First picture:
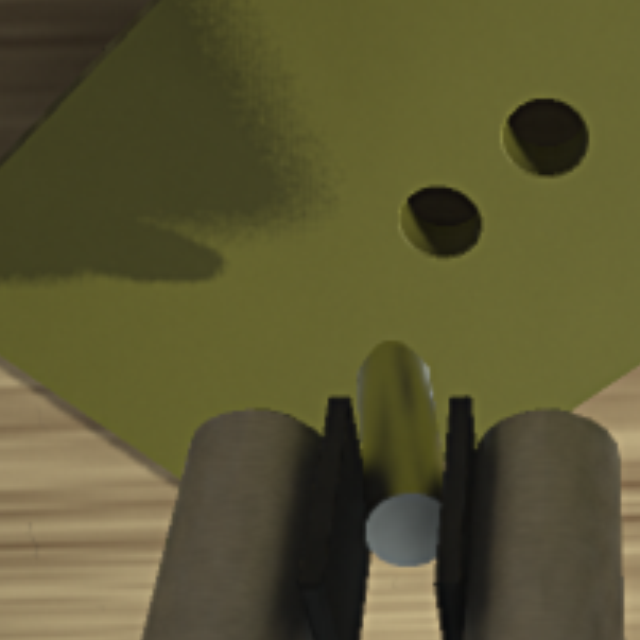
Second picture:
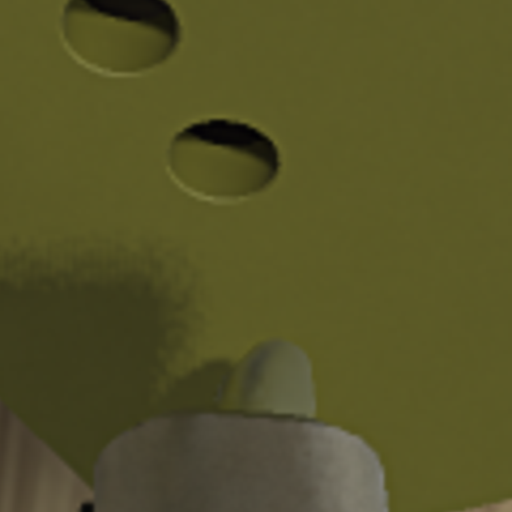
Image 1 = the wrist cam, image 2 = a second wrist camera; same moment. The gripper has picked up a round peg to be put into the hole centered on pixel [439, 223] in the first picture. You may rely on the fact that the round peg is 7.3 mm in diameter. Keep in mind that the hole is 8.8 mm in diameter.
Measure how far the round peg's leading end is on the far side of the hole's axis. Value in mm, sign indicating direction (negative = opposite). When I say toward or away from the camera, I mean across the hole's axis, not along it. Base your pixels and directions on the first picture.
7.3

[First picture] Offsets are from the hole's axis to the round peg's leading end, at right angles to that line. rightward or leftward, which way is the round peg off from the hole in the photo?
leftward

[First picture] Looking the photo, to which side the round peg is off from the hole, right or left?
Left

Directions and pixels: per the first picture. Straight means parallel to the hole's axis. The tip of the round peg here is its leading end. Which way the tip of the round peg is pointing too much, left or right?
It points too much to the left.

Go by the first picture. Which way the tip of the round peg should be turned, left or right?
It should be turned to the right.

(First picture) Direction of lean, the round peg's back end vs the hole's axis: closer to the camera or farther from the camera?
Closer

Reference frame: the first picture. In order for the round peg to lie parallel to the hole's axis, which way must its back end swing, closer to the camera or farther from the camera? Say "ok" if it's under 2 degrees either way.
Farther
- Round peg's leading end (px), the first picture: [391, 361]
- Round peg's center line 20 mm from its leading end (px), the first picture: [401, 457]
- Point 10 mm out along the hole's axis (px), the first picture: [432, 275]
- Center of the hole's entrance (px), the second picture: [222, 162]
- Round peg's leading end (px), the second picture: [279, 364]
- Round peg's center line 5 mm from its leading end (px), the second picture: [265, 405]
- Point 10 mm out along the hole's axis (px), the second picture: [211, 254]
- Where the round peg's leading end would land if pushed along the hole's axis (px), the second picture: [291, 212]
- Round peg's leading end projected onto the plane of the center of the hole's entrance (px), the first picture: [406, 273]
